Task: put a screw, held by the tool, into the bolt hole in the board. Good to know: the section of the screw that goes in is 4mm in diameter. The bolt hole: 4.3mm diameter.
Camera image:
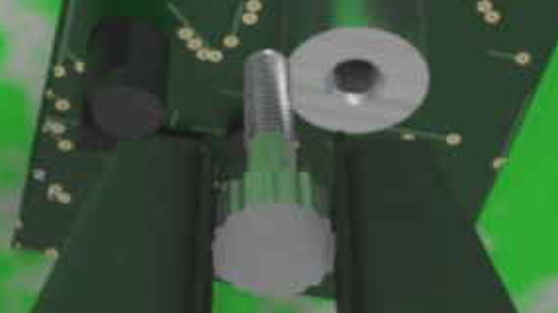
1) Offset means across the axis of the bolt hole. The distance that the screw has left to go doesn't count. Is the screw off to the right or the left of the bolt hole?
It's off to the left.
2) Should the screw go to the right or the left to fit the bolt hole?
It should go to the right.
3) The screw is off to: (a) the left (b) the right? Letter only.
a
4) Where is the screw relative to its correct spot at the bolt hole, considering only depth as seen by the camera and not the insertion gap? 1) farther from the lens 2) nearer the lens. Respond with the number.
2
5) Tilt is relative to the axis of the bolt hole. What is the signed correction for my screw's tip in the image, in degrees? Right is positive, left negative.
3°
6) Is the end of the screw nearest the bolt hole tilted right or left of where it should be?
left
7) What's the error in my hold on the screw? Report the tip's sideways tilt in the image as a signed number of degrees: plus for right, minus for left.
-3°
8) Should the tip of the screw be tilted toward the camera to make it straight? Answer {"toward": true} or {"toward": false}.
{"toward": true}
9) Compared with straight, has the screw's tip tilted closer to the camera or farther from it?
Farther from the camera.
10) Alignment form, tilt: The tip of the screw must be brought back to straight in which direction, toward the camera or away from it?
The tip must be brought back 6° toward the camera.
